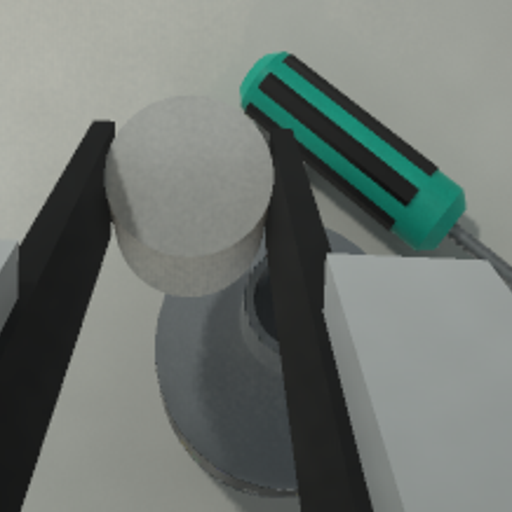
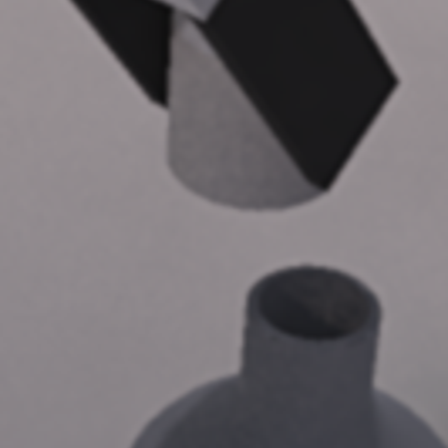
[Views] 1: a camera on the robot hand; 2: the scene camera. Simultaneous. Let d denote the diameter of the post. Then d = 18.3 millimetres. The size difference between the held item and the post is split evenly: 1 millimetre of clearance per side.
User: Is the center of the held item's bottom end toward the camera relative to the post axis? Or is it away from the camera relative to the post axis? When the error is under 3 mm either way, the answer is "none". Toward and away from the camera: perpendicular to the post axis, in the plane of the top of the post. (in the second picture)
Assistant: Away
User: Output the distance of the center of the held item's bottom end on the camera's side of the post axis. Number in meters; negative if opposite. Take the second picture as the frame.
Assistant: -0.018
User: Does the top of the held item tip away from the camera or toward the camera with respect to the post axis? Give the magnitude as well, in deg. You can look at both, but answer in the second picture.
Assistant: 0.0 degrees
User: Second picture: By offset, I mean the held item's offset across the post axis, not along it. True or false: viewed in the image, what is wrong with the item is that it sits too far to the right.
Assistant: False
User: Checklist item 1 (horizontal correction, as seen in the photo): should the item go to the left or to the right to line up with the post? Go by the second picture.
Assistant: Right
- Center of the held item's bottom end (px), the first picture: [189, 221]
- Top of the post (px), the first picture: [299, 300]
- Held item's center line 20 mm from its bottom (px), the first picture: [189, 178]
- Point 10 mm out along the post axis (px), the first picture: [305, 284]
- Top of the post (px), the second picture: [314, 305]
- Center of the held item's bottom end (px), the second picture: [253, 160]
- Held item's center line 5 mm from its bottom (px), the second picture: [256, 130]
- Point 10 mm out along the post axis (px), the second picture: [320, 245]
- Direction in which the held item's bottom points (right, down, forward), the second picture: [-0.09, 0.78, 0.62]
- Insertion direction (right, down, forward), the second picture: [-0.09, 0.78, 0.62]
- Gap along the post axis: 0.010 m
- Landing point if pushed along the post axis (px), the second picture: [249, 217]
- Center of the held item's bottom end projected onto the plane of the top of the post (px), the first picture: [189, 239]
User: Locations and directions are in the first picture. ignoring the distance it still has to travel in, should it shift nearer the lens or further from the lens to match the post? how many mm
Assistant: nearer the lens, 7 mm
